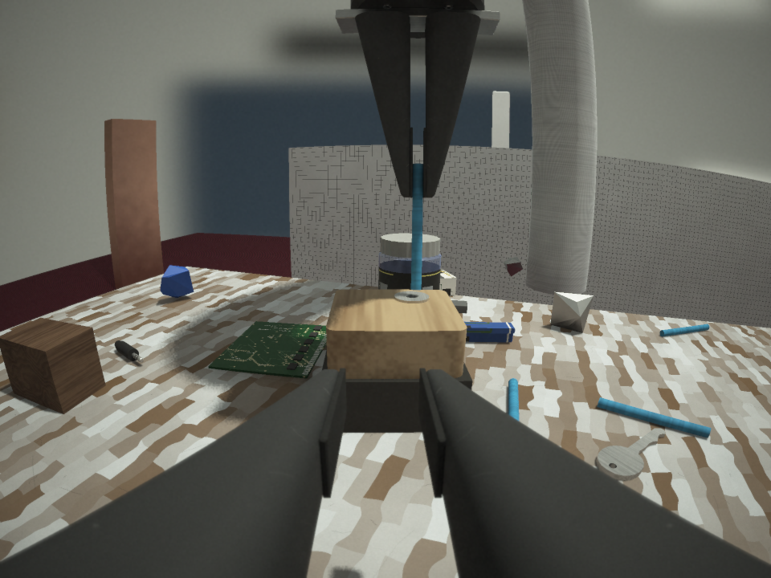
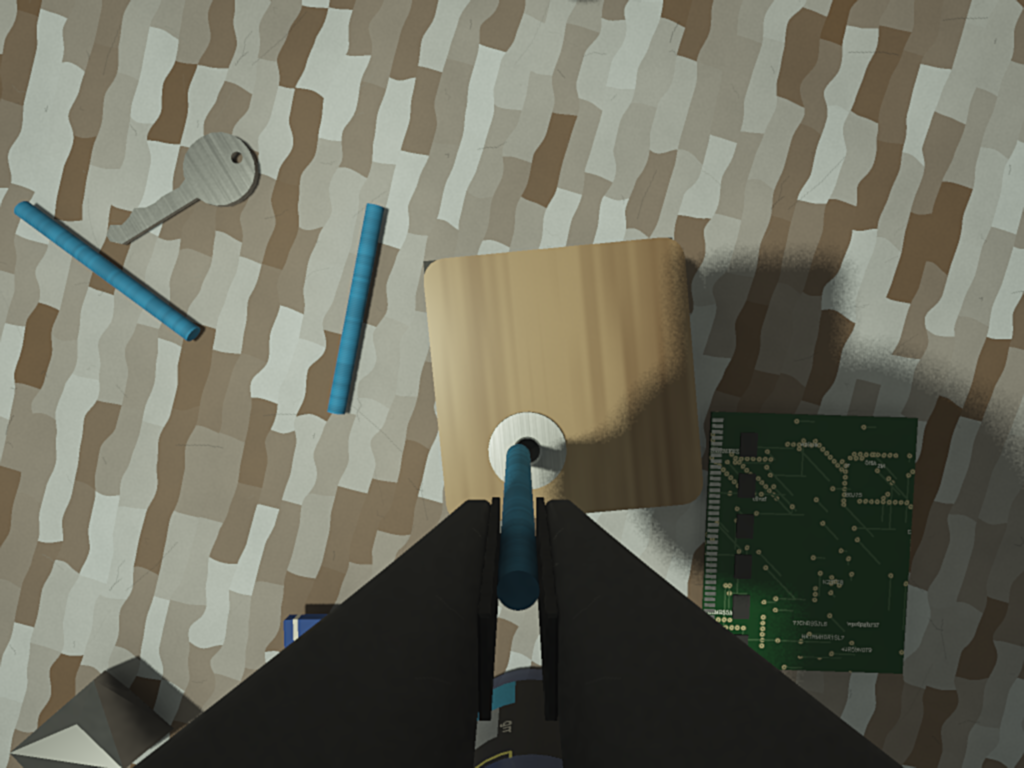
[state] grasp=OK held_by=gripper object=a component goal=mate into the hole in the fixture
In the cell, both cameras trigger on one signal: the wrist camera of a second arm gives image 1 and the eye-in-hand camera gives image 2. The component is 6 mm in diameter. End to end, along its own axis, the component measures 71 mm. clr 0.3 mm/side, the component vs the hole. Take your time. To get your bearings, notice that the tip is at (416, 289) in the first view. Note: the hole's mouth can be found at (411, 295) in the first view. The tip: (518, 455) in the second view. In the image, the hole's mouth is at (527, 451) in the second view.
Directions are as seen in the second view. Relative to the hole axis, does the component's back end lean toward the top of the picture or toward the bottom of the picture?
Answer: Down
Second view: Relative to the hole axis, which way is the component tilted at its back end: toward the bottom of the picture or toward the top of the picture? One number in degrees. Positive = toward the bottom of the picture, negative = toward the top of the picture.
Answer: +5
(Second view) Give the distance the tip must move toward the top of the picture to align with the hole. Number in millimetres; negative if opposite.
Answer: +0.5
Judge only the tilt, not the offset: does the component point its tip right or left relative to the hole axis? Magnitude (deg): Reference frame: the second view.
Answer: Left, 1°
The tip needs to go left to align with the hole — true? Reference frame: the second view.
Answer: No
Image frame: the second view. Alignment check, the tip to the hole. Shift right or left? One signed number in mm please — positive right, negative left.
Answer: +2.4
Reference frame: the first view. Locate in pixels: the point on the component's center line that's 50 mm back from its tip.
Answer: (417, 201)
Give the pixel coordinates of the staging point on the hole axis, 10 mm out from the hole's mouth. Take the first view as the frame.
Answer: (412, 279)
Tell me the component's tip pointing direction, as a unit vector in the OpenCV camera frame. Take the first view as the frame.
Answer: [-0.01, 0.98, 0.18]
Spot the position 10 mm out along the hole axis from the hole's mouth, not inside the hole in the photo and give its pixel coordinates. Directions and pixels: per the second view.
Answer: (527, 458)
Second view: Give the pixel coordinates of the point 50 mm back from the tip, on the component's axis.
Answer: (518, 532)
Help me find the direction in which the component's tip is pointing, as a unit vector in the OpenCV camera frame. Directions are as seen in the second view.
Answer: [0.00, -0.14, 0.99]
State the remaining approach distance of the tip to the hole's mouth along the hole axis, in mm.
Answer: 3.9 mm
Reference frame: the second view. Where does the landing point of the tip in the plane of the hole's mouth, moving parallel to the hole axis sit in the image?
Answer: (518, 453)
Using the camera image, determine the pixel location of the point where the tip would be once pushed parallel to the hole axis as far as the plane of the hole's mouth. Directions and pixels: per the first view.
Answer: (415, 295)
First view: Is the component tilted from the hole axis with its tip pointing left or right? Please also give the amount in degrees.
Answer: Right, 1°
